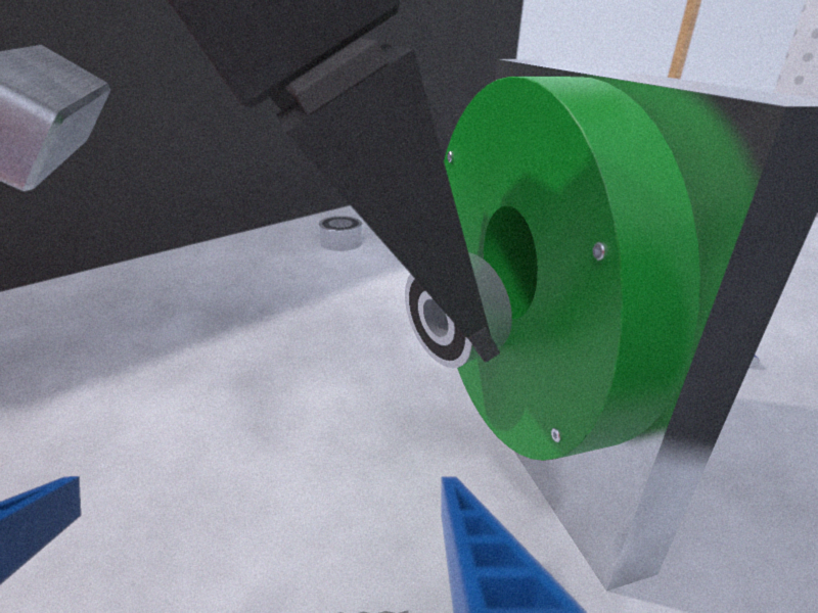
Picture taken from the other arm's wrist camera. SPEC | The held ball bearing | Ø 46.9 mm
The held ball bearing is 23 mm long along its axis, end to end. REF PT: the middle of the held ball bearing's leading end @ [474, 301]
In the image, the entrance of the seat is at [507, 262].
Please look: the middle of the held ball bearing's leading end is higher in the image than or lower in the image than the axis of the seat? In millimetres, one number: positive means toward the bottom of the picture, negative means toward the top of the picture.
15.2
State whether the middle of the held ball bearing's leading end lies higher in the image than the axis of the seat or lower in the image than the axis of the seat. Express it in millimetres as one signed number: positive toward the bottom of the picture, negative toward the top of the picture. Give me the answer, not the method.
15.2
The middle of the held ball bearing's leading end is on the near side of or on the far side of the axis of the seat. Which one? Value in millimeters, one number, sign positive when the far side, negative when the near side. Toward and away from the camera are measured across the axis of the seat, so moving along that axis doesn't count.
21.3
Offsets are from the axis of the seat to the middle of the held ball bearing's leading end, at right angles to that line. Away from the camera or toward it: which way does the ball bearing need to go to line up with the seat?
toward
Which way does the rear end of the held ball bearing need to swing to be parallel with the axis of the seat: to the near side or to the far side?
far side
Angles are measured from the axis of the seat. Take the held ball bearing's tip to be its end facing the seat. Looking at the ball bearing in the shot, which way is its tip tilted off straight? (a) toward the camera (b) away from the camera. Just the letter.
b
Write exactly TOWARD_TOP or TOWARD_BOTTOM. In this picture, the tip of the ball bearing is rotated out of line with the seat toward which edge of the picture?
TOWARD_TOP
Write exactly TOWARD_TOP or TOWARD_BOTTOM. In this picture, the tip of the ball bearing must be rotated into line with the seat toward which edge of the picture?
TOWARD_BOTTOM
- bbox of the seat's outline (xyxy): [483, 205, 537, 318]
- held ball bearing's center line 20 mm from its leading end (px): [440, 316]
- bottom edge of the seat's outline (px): [513, 318]
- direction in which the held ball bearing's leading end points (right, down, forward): [0.81, -0.32, 0.49]
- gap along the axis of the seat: 7.6 mm
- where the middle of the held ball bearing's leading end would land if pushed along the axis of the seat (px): [489, 299]
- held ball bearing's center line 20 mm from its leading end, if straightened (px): [433, 306]
